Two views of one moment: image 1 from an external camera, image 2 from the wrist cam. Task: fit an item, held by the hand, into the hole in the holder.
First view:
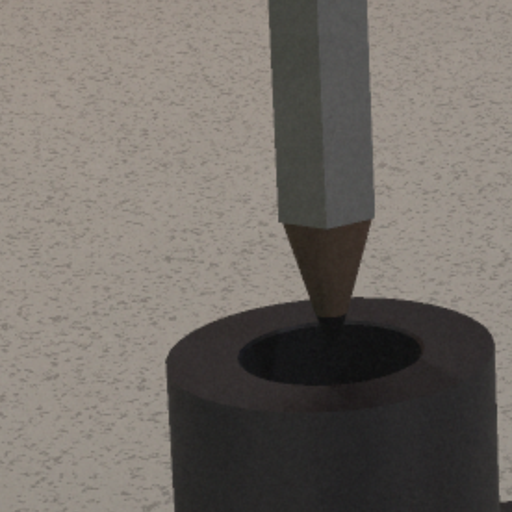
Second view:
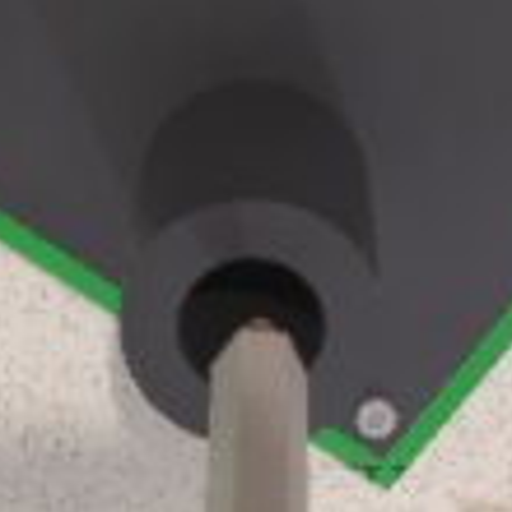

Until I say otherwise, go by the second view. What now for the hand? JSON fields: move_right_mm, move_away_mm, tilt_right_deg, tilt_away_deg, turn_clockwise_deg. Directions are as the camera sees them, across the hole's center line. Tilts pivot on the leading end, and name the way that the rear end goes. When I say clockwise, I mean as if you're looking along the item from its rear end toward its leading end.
{"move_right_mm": -1.0, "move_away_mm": 1.3, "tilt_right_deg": 0, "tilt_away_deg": 0, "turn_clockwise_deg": 0}
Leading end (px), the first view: [332, 344]
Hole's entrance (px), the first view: [331, 352]
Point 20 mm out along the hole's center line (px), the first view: [322, 155]
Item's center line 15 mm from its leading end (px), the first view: [326, 199]
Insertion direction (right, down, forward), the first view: [0.00, 0.97, 0.26]
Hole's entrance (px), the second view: [251, 328]
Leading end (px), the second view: [260, 319]
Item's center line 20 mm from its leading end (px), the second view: [259, 394]
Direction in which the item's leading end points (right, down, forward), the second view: [0.00, -0.59, 0.80]
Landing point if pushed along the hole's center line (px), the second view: [260, 318]
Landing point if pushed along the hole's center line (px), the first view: [332, 346]
